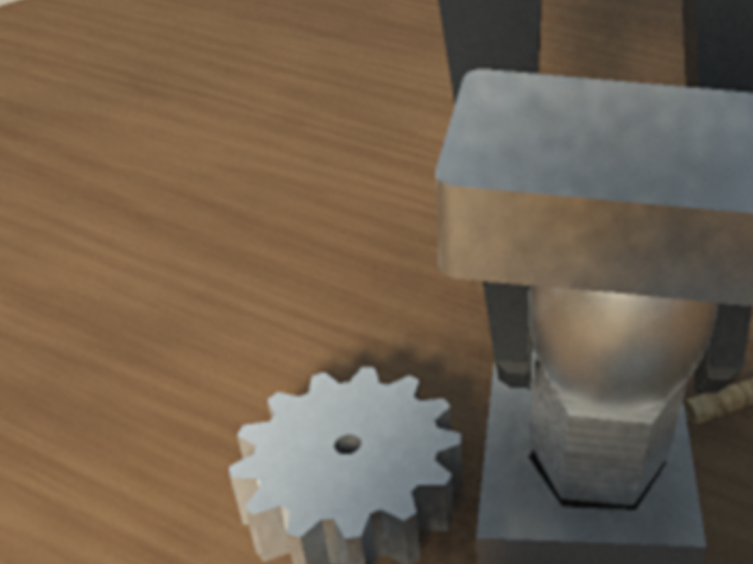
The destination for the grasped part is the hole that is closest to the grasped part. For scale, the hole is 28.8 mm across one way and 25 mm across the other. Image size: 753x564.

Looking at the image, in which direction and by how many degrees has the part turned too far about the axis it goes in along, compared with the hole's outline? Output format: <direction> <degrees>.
clockwise 3.1

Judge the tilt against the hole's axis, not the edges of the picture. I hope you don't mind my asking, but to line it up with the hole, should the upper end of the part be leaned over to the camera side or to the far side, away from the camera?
Far side

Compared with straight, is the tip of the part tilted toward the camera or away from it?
The tip is tilted 5.7° away from the camera.

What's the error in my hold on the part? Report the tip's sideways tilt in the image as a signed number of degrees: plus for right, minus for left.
-1.9°
